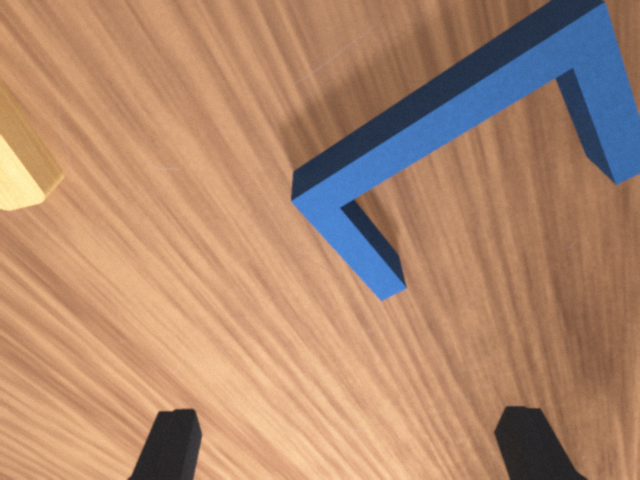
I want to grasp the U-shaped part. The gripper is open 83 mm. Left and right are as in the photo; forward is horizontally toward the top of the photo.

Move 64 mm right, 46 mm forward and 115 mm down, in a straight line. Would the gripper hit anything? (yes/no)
yes

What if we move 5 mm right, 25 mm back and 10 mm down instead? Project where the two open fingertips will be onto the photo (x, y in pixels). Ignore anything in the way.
(234, 436) and (486, 433)

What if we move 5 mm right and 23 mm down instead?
(230, 352) and (490, 351)

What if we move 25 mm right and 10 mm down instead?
(291, 387) and (570, 385)

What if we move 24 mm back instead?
(212, 464) and (479, 462)

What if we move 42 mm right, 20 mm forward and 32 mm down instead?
(345, 285) and (614, 284)

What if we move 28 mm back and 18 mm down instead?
(223, 417) and (461, 415)
